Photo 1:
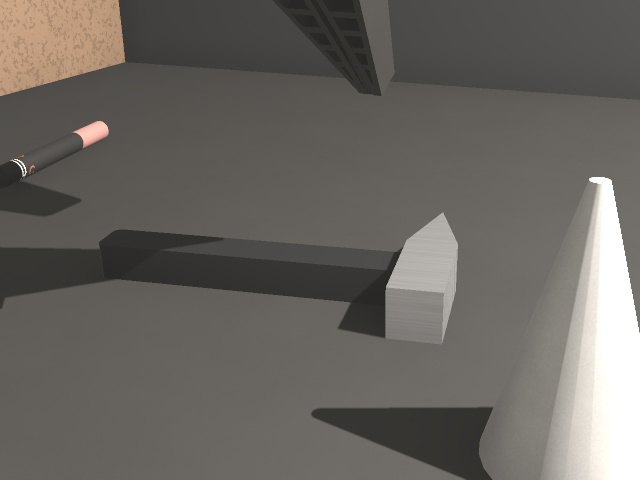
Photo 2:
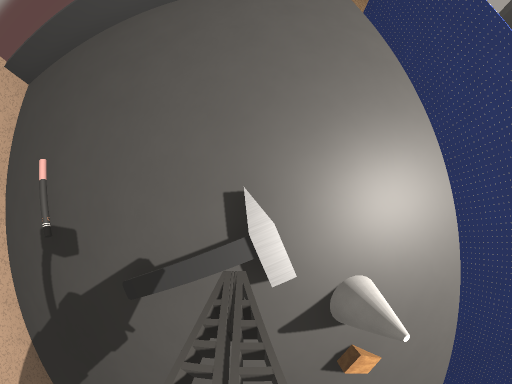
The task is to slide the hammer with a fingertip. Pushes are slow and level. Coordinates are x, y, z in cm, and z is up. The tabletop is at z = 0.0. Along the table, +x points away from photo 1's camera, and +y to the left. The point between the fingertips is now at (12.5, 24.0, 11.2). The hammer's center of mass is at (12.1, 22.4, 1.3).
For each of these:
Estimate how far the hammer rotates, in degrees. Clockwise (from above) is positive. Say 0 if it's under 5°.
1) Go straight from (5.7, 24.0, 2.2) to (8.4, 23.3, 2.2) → 0
